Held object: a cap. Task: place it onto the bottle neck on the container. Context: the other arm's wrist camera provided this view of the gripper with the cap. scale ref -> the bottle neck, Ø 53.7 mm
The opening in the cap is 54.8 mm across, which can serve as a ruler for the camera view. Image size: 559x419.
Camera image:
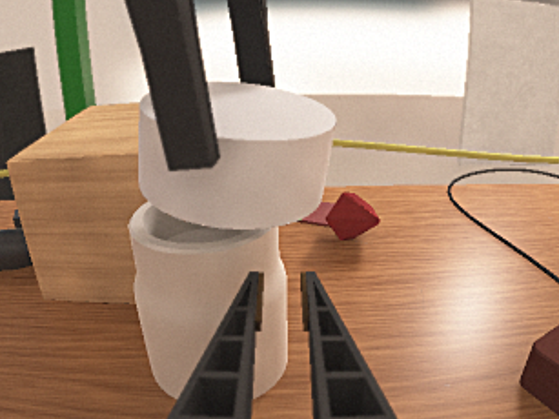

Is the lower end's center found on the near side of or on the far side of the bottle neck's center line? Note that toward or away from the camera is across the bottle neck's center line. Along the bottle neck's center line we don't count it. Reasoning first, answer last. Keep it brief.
Lower end at (231, 182), bottle neck at (202, 213)
Gap along the axis ≈ 15.1 mm
Pushed straight on, it lands at (233, 224)
Its miss has a component of 13.5 px to the near side
Scale that way ≈ 1.27 px/mm
Offset = 13.5 / 1.27 = 10.6 mm
So: near side
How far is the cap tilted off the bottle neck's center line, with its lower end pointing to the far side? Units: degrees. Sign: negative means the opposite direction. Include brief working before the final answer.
Lower end at (231, 182)
20 mm back along its center line: (236, 123)
If it were straight, that would be at (227, 122)
The difference has a component of 1.2 px to the near side
At about 0.84 px/mm, that's 1.2 / 0.84 = 1.4 mm
Its back end leans asin(1.4 / 20) = 4° that way, so its lower end points to the far side
So: +4
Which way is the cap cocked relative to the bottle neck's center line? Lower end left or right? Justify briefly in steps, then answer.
Lower end at (231, 182)
20 mm back along its center line: (236, 123)
If it were straight, that would be at (227, 122)
The difference has a component of 8.7 px right
At about 3.25 px/mm, that's 8.7 / 3.25 = 2.7 mm
Its back end leans asin(2.7 / 20) = 8° that way, so its lower end points left
So: left
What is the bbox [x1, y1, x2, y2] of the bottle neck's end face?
[131, 185, 274, 249]
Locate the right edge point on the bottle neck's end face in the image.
(274, 207)
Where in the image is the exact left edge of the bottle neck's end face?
(131, 219)
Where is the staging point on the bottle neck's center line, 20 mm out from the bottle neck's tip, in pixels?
(197, 160)
